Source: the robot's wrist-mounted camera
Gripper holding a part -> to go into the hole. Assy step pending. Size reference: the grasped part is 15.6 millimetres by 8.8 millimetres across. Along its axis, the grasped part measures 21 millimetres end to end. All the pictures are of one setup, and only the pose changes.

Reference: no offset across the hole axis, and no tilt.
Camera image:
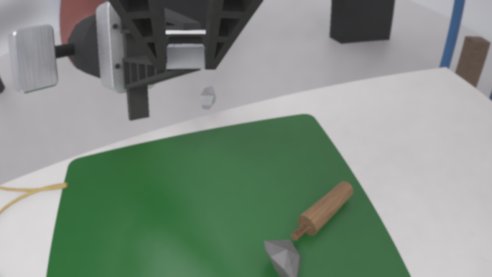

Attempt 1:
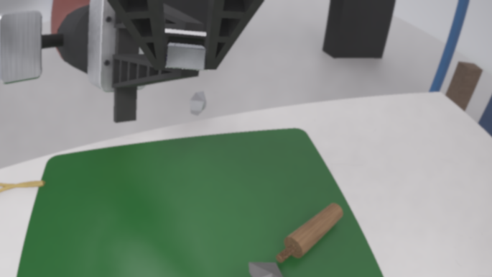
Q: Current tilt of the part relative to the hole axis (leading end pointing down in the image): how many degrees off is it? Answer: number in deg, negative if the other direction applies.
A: 0
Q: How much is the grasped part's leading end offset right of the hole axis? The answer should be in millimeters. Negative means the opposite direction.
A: -0.2
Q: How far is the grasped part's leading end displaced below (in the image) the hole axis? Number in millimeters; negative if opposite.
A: +0.4
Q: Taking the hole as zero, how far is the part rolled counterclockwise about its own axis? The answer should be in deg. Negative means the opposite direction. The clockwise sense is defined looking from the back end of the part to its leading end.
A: 0
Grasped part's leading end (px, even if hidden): x=185, y=53
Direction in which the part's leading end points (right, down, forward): [-0.04, -0.53, 0.85]
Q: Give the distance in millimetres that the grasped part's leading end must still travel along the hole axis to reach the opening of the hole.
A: Can't tell exactly when looking along the axis: probably 3 to 19 mm. A look from the side would settle it.

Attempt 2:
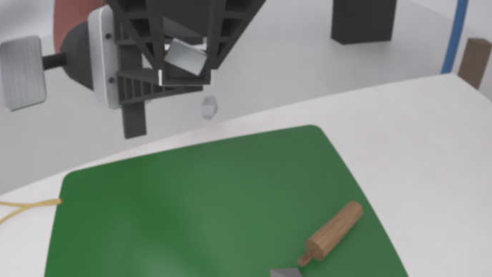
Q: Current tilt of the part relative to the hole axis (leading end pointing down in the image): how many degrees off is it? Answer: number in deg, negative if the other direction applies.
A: 0
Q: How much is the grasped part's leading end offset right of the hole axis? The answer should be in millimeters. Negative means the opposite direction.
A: -0.2
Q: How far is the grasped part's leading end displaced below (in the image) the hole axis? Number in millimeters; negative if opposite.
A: -7.1
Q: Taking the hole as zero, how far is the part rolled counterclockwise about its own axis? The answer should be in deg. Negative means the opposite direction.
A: -26
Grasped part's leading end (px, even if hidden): x=185, y=53
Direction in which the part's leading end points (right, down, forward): [-0.03, -0.53, 0.85]
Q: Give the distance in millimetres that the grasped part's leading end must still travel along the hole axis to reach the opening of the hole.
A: Can't tell exactly when looking along the axis: probably 0 to 12 mm. A look from the side would settle it.

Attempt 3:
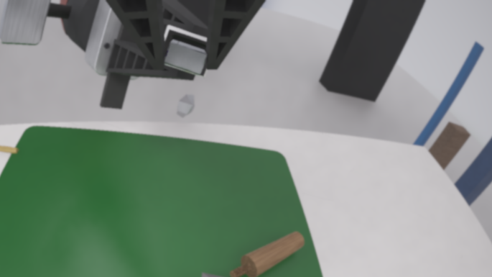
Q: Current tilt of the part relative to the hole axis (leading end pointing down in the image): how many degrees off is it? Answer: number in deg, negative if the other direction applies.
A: 0
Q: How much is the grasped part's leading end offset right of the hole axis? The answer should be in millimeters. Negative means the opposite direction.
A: -0.5
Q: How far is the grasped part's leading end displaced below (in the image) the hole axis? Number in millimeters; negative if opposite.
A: -0.5
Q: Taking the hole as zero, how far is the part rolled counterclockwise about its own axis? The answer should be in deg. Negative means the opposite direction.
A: 0
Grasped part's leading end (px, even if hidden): x=185, y=53
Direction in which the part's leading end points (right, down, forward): [-0.03, -0.53, 0.85]
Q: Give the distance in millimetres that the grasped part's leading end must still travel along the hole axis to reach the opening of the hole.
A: Can't tell exactly when looking along the axis: probably 2 to 18 mm. A look from the side would settle it.

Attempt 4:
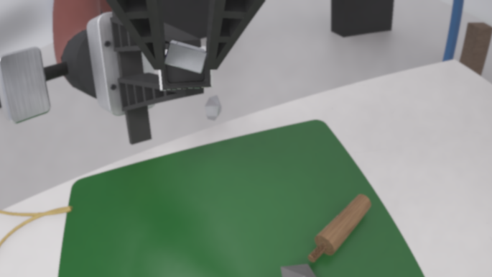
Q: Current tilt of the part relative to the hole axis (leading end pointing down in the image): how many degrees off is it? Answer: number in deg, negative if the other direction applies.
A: 0
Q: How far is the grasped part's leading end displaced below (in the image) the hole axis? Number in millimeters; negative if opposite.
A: -9.1
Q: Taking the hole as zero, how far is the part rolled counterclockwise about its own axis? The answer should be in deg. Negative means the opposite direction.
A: -20
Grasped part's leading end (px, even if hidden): x=185, y=53
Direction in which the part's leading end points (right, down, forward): [-0.03, -0.53, 0.85]
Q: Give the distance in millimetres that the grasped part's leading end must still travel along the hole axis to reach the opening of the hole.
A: Can't tell exactly when looking along the axis: probably 0 to 13 mm. A look from the side would settle it.

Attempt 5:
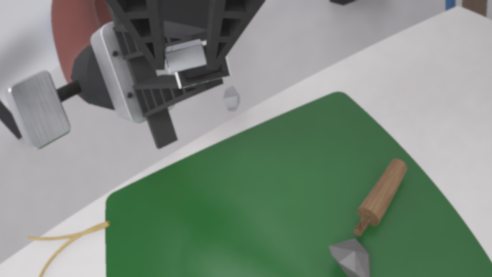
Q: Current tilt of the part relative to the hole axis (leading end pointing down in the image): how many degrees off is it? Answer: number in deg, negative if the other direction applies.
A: -2
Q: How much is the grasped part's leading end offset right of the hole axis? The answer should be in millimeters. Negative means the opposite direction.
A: -7.2
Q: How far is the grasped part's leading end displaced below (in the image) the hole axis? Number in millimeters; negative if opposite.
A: -6.1
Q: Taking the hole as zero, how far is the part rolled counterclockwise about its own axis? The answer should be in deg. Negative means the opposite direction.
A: -1
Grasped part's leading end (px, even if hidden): x=185, y=51
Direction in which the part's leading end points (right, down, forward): [-0.03, -0.57, 0.82]
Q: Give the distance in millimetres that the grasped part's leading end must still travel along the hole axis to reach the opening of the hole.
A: Can't tell exactly when looking along the axis: probably 0 to 10 mm. A look from the side would settle it.
